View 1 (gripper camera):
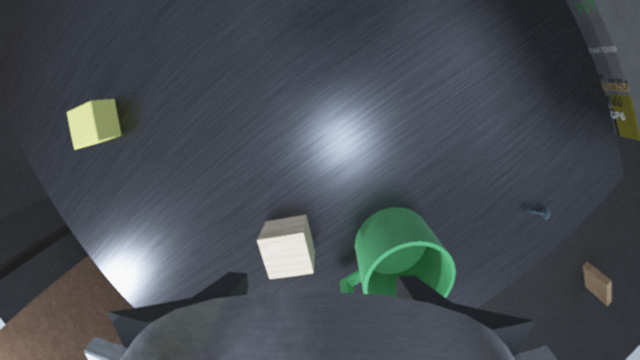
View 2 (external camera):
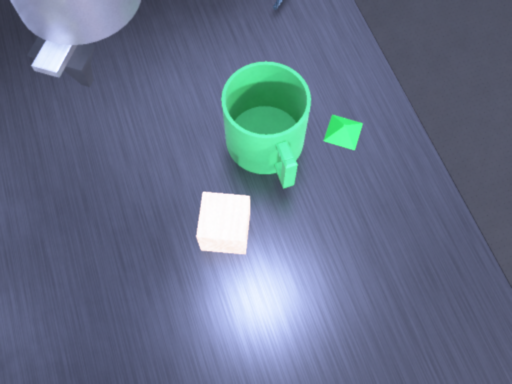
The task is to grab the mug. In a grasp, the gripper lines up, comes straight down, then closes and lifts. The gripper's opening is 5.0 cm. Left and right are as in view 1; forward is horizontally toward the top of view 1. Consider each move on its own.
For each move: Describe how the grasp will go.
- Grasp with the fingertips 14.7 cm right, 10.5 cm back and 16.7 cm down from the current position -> A finger hits the mug on the way in.
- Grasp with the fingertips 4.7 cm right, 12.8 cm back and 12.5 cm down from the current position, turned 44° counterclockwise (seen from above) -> The fingers miss it, and close on air.
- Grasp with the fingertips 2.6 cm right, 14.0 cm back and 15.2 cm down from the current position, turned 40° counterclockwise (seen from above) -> A finger hits the mug on the way in.
